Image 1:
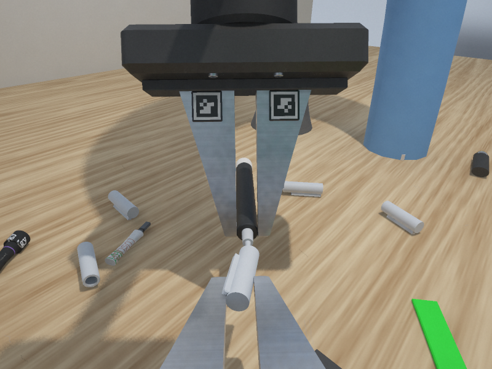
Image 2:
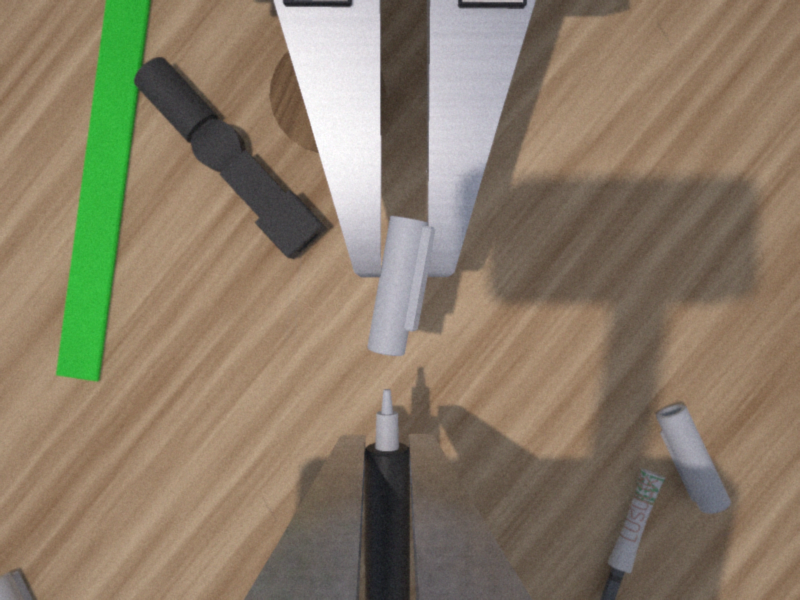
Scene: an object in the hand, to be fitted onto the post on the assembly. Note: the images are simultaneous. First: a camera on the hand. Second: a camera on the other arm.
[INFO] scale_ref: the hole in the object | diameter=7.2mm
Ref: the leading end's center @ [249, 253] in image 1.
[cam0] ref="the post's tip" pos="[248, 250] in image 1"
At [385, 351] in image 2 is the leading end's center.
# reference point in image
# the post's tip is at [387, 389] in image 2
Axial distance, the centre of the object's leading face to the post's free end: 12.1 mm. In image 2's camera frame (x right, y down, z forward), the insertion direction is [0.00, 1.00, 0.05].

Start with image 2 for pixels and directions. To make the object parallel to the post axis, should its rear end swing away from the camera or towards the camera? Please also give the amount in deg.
Away, 3°

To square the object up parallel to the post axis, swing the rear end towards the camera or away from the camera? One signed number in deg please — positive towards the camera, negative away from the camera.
-3

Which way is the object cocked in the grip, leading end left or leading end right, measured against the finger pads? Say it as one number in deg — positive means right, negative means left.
-10

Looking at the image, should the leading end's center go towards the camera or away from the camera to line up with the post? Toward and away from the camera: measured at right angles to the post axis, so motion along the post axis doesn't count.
Away

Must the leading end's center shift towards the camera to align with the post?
No

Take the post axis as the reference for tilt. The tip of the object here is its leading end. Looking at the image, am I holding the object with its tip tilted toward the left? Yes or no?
Yes

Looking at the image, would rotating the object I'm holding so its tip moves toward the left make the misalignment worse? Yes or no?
Yes

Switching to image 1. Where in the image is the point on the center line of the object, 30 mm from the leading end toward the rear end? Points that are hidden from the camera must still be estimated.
[239, 291]

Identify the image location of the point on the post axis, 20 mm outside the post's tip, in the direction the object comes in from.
[249, 274]

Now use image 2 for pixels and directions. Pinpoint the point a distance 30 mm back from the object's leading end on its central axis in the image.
[405, 243]

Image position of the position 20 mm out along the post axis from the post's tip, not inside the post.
[386, 320]

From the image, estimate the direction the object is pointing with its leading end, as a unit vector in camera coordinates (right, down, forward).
[-0.18, 0.98, 0.10]

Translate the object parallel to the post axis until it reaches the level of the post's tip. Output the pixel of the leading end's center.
[386, 394]

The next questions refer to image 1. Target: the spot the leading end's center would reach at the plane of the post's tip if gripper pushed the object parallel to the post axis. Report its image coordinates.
[248, 239]

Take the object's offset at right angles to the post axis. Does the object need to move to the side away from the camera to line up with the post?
Yes

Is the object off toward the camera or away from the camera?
toward the camera

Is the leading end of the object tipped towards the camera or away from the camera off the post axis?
Away

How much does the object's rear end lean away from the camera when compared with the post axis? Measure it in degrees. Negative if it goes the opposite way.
-4
